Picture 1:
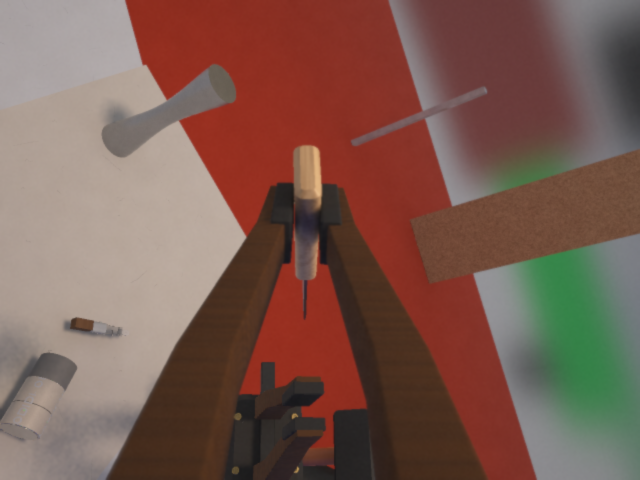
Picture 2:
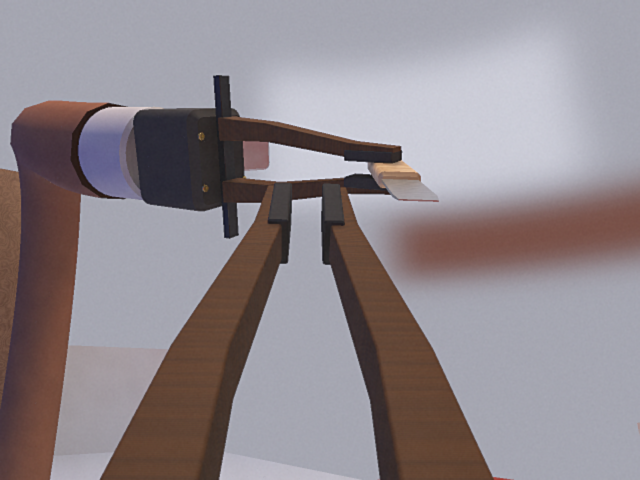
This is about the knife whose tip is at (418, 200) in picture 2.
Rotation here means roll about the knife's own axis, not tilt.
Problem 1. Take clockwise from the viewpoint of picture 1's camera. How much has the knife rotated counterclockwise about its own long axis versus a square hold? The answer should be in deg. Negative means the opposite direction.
+3
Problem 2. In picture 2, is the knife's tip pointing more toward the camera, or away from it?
toward
